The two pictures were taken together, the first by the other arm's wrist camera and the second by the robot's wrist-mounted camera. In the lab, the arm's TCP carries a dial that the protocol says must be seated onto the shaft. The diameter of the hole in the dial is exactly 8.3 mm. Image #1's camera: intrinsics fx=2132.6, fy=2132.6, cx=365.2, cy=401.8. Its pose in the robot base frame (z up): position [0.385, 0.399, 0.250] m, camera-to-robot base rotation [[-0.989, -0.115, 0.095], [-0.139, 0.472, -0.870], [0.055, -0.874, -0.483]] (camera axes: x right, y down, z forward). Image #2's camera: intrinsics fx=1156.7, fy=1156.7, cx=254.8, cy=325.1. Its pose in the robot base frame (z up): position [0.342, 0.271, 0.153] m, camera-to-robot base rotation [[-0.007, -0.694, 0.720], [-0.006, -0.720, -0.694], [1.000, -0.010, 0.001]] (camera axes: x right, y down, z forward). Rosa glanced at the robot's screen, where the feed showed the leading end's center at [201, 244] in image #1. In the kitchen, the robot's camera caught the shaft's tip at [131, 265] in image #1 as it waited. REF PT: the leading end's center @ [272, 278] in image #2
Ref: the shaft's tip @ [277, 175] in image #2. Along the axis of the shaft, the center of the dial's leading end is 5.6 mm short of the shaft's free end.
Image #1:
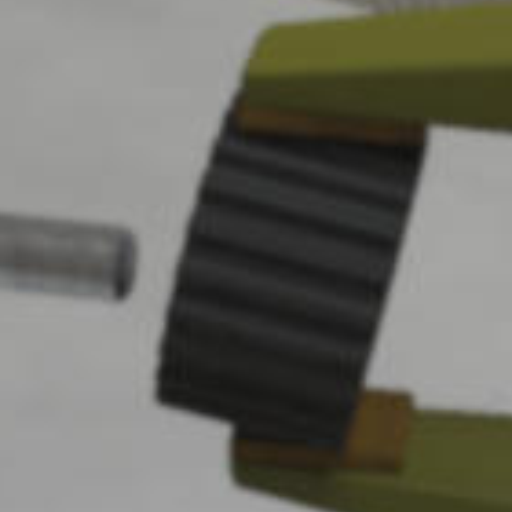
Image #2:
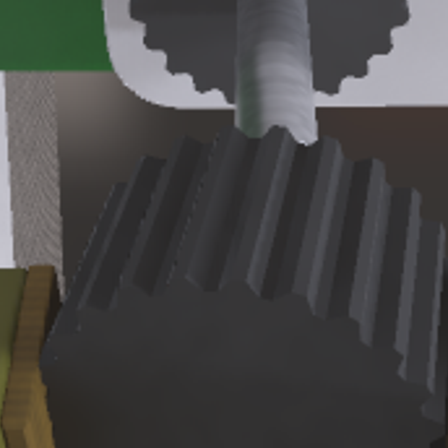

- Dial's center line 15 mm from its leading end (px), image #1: [338, 282]
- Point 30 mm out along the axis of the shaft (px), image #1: [422, 298]
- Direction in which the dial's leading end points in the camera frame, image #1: [-0.96, -0.27, 0.01]
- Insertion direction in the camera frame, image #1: [-0.99, -0.12, 0.10]
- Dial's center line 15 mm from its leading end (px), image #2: [245, 391]
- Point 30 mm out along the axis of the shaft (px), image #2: [286, 411]
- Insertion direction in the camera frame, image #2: [-0.01, -0.69, 0.72]
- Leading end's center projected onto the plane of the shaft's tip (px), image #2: [271, 240]
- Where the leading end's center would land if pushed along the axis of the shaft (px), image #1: [148, 238]
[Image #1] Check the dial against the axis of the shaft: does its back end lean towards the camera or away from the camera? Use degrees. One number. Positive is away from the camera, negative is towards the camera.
4.1
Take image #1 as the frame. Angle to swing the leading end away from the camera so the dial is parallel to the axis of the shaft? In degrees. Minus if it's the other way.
4.1
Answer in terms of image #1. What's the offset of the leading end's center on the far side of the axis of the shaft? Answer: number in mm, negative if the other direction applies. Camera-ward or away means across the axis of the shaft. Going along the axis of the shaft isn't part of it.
7.5
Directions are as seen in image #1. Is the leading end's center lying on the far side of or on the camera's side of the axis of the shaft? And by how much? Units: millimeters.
7.5 mm to the far side
